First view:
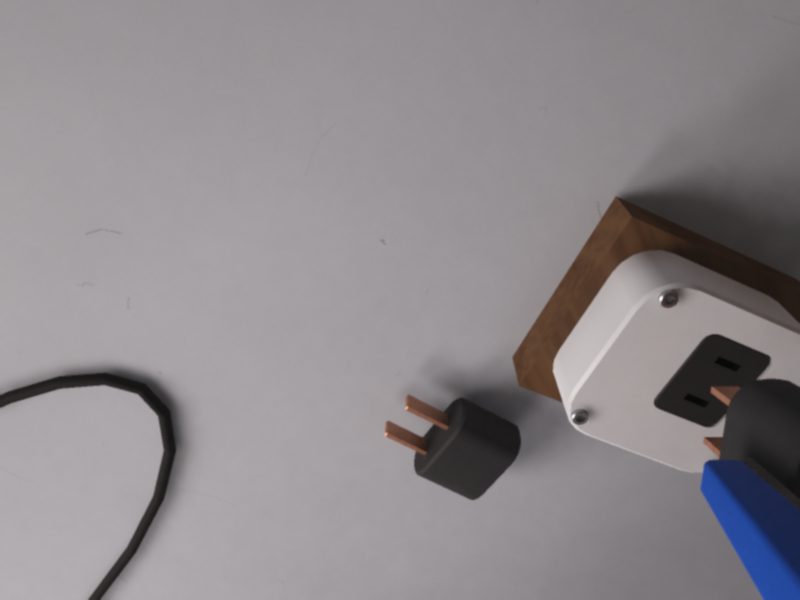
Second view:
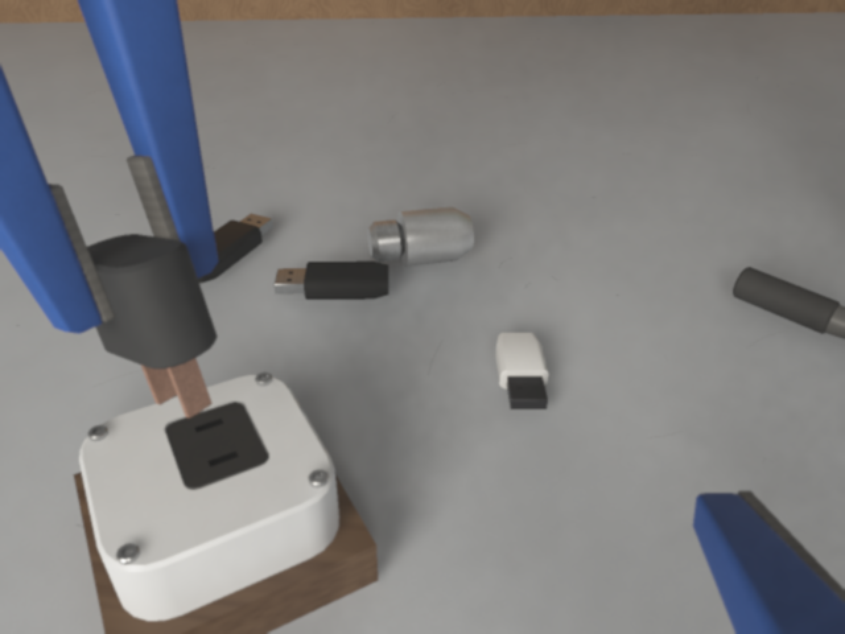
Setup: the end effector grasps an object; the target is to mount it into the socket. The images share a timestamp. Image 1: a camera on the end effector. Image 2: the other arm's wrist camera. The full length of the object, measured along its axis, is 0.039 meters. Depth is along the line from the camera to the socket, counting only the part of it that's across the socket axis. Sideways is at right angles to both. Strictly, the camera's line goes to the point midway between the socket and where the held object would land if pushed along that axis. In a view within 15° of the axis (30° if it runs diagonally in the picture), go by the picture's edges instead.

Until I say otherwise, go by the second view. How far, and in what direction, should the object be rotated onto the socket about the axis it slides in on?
22 degrees clockwise
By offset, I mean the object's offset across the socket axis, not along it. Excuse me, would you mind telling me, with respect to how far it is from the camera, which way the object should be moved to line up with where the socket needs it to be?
Farther from the camera
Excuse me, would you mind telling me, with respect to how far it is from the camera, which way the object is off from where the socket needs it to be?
Too near the camera
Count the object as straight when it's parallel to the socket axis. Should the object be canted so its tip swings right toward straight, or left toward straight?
Left
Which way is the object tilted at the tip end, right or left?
Right
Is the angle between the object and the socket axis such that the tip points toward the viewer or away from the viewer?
Toward
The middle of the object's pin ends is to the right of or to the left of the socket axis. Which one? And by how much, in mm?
5 mm left
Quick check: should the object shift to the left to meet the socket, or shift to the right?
It should shift to the right.
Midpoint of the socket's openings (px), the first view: (711, 382)
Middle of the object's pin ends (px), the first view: (719, 414)
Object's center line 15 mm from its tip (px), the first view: (755, 443)
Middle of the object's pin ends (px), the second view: (184, 404)
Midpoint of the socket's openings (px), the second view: (216, 441)
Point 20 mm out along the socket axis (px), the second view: (201, 380)
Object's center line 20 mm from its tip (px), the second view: (155, 328)
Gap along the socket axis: 15 mm
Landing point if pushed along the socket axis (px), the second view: (195, 449)
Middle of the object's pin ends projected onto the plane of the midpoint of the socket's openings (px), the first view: (695, 376)
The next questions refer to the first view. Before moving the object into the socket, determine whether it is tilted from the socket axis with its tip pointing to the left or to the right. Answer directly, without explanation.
Left
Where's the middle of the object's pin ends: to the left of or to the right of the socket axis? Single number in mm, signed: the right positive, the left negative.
-3
